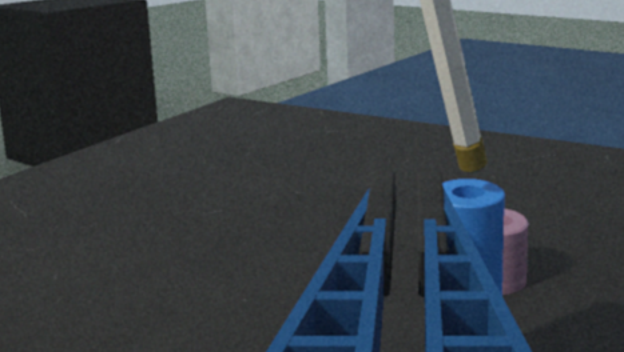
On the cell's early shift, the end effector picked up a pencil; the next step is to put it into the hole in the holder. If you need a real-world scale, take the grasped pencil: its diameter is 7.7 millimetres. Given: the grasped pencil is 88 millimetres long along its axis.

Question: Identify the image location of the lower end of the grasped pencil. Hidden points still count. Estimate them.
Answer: (473, 166)

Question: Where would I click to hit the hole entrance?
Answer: (468, 191)

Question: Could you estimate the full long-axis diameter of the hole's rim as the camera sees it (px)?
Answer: 33 px

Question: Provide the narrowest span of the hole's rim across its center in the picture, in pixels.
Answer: 13 px

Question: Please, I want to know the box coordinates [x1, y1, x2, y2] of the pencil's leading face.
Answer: [463, 160, 484, 172]

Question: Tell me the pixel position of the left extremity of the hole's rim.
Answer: (451, 191)

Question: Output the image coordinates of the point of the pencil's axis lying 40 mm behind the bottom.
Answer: (442, 31)

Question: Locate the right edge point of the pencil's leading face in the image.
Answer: (484, 164)

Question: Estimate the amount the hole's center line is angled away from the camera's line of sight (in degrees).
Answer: 68°

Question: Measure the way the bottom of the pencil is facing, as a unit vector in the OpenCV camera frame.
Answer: [0.22, 0.88, 0.42]

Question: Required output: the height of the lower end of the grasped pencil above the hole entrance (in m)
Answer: 0.0075 m

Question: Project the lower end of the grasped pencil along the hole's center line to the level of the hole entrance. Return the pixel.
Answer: (473, 192)

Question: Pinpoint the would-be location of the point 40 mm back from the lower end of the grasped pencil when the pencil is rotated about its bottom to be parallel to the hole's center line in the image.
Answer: (475, 17)

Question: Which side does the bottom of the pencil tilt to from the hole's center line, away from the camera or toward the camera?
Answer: away

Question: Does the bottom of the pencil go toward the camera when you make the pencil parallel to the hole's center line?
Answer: yes

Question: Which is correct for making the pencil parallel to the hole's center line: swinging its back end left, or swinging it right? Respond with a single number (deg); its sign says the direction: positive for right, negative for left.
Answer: 11

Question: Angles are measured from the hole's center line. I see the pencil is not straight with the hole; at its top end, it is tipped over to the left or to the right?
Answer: It is tipped to the left.

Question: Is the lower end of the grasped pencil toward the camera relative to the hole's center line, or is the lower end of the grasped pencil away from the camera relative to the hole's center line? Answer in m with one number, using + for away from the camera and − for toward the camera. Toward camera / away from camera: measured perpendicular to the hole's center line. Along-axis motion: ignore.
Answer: -0.0005
